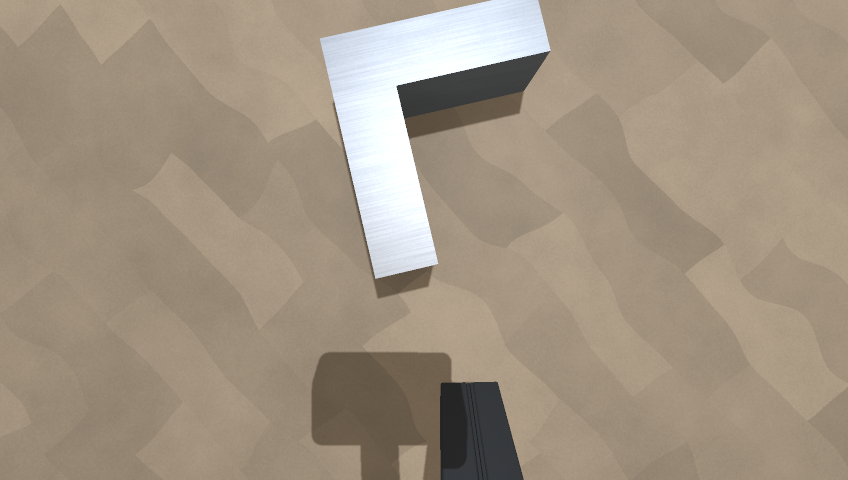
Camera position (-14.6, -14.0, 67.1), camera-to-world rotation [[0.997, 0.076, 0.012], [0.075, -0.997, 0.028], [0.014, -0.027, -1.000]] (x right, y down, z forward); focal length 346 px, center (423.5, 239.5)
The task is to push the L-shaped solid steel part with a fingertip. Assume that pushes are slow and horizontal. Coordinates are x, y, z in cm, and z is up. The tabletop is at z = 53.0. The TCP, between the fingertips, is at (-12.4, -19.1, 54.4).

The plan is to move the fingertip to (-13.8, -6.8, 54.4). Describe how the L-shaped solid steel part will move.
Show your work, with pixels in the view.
The push goes from (468, 393) to (455, 58).
In the view, it goes mostly up.
The center of mass is at (414, 122).
The push's line passes right of the center of mass.
Pushing up, right of the center of mass, turns it counterclockwise.
Answer: It slides, and turns counterclockwise by about 10° (seen from above).
